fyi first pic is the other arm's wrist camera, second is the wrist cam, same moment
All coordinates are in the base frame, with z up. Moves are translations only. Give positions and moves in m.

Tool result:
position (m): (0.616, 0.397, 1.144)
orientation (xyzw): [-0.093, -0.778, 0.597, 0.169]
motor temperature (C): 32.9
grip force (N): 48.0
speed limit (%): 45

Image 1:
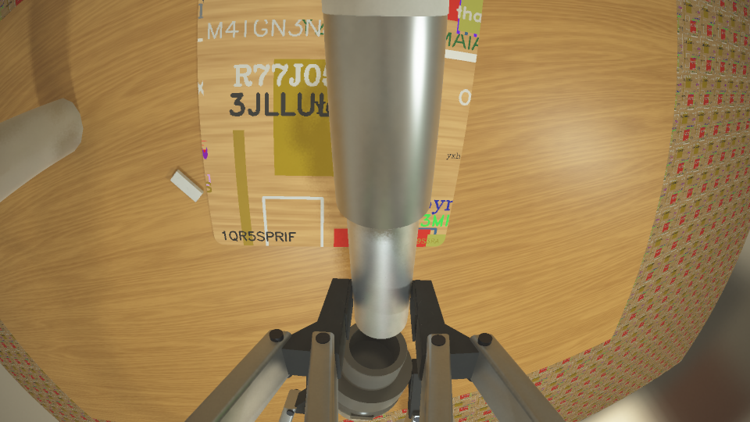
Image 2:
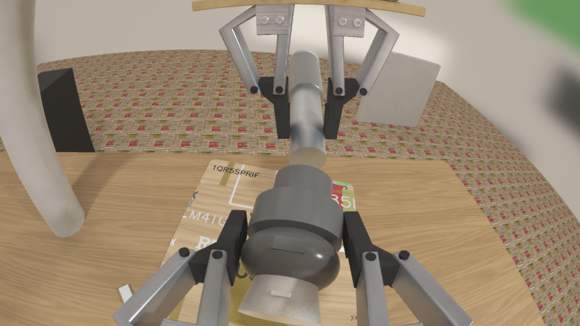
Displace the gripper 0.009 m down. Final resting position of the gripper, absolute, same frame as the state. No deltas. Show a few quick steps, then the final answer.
Now at (0.616, 0.397, 1.144)
Move by (0.000, 0.000, -0.009)
x: 0.616 + 0.000 = 0.616
y: 0.397 + 0.000 = 0.397
z: 1.144 - 0.009 = 1.135
Answer: (0.616, 0.397, 1.135)

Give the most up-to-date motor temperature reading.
32.9 C
